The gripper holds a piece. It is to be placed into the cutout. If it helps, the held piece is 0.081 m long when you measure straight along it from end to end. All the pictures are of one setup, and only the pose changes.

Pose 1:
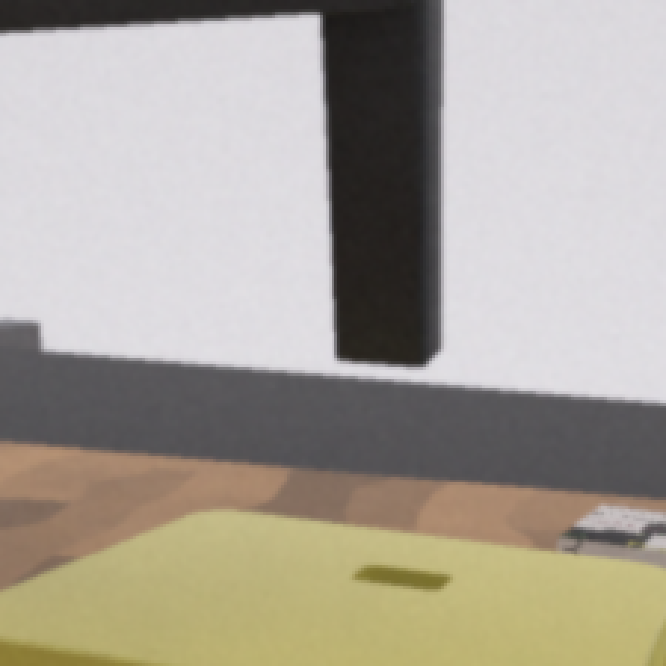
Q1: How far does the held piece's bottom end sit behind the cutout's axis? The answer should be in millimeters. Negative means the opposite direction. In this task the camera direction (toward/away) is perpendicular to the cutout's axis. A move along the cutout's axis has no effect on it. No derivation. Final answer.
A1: -3.4

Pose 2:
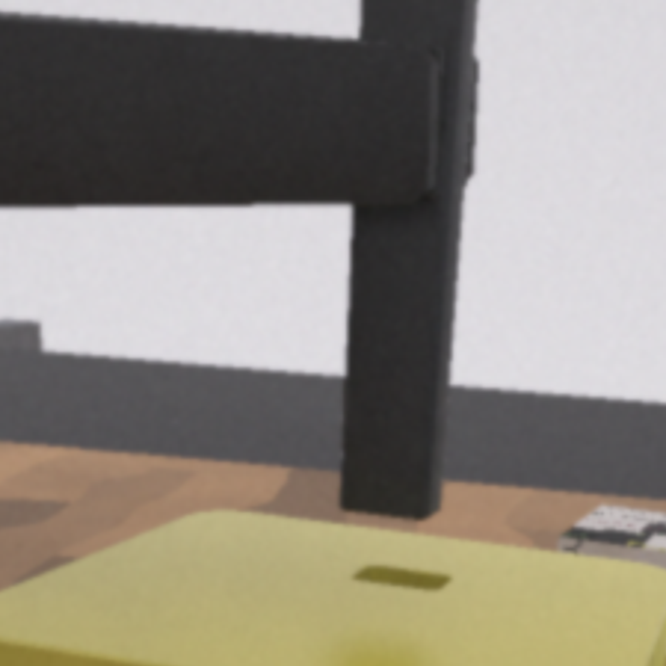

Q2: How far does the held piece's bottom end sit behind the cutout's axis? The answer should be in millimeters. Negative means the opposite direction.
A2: -4.1

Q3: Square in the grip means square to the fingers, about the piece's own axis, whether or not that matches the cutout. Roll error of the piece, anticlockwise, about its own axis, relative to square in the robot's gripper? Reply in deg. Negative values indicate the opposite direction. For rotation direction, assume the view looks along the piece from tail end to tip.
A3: 0

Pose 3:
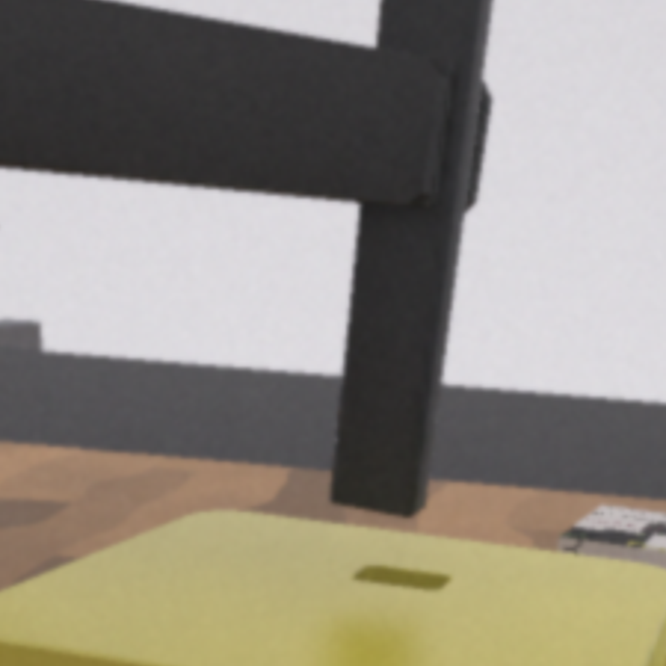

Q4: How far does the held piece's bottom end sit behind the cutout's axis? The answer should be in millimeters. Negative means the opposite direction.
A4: 3.8

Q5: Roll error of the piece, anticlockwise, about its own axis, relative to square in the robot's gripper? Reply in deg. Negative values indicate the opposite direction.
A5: 6

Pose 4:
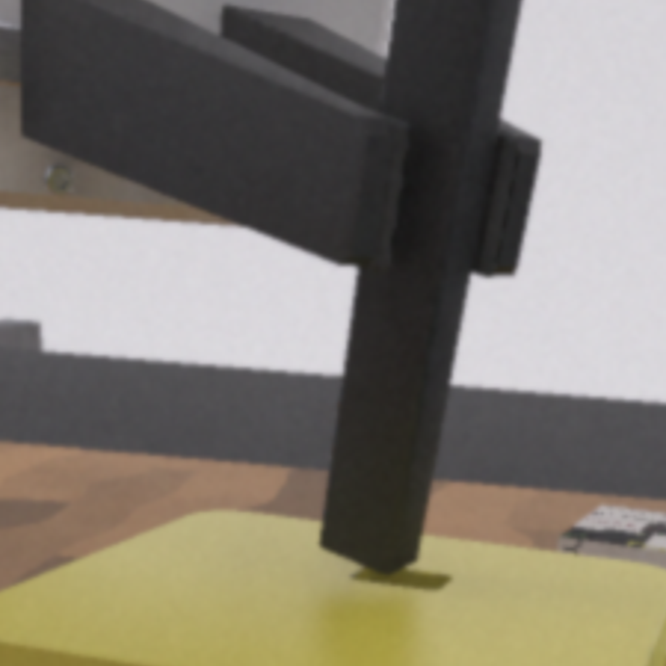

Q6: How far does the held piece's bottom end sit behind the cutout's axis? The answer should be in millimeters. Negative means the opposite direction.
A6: -0.3

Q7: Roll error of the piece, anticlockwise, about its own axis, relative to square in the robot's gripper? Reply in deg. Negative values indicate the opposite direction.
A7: 31

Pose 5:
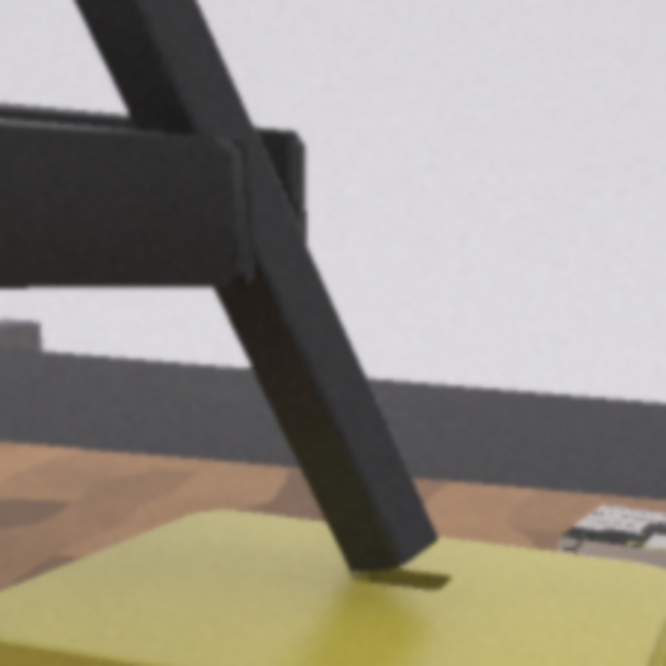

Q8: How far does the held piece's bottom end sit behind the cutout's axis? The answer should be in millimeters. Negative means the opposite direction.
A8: -1.3

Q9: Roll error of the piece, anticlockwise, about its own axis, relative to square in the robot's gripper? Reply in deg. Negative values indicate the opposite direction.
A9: -29

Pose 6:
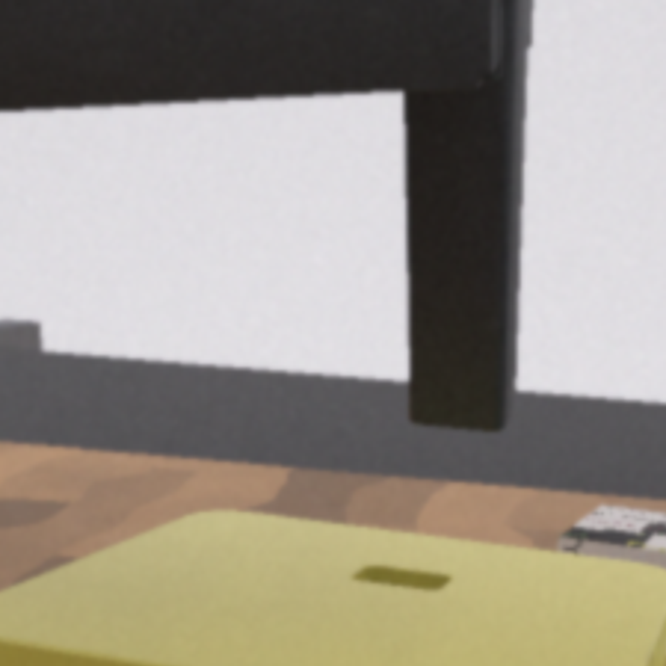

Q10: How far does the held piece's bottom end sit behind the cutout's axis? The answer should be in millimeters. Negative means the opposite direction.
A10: -6.8

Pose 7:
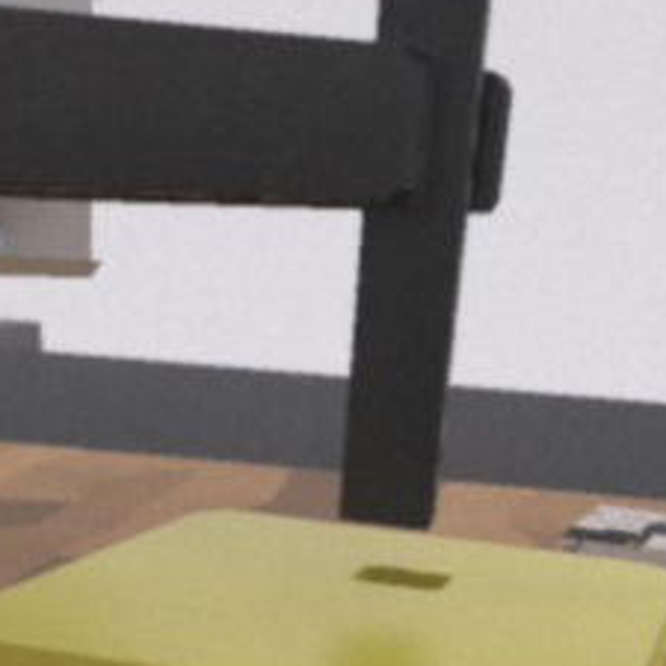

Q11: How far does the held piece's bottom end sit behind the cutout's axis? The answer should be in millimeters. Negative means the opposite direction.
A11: -3.8

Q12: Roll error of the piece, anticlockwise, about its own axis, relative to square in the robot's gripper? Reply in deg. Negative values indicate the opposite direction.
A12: 26

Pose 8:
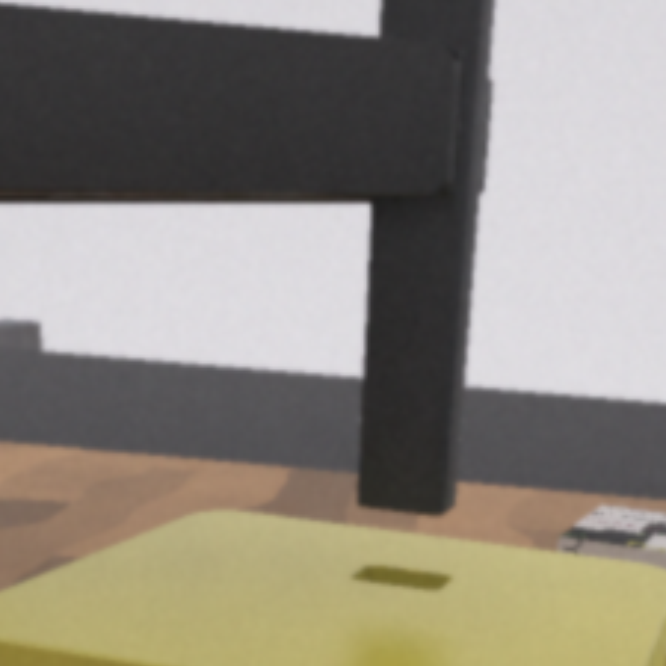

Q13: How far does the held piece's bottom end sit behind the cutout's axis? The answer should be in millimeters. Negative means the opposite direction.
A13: 0.0

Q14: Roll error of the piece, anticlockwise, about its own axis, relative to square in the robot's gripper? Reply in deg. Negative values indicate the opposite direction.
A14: 0
